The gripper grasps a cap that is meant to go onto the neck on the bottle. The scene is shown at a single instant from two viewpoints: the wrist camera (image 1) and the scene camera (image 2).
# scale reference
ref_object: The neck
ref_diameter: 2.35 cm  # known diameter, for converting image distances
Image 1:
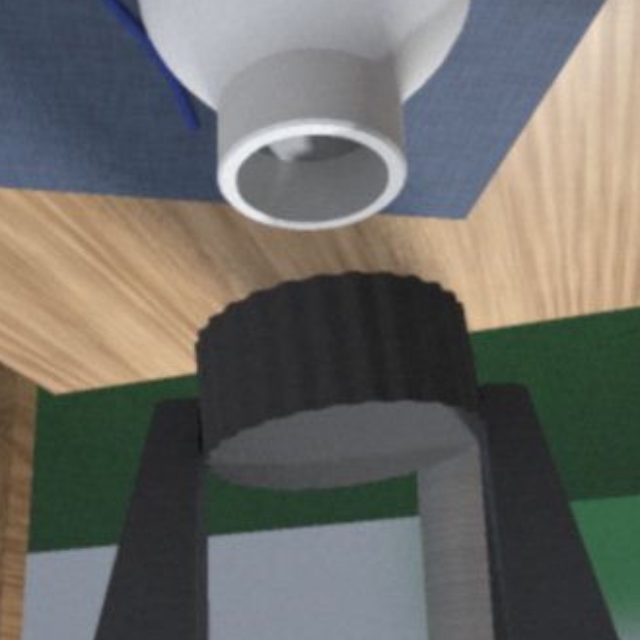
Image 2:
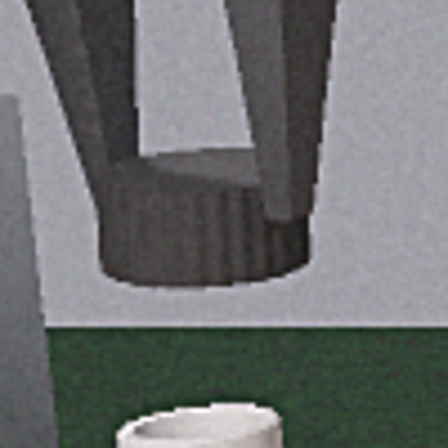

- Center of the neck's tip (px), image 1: (312, 182)
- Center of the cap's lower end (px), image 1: (329, 336)
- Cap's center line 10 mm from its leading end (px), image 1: (341, 419)
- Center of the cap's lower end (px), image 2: (205, 263)
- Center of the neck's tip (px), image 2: (198, 423)
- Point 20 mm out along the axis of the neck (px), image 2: (182, 286)
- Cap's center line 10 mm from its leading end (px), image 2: (202, 195)
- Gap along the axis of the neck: 22.7 mm
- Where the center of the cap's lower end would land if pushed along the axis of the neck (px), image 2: (222, 418)
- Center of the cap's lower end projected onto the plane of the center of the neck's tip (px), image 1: (322, 164)

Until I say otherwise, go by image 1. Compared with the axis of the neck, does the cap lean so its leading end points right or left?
Left

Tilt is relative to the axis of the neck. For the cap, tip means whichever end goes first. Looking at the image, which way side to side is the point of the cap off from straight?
Left

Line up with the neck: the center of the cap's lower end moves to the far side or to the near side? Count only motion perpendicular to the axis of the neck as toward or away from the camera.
Far side

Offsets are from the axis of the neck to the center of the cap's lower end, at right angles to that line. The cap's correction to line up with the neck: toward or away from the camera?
Away

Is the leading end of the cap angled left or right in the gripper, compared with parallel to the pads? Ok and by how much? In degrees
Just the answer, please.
5° left

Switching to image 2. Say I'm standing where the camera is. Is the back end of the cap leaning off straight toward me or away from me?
Toward

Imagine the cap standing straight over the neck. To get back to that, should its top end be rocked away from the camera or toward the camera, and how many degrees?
Away from the camera, 4 degrees.
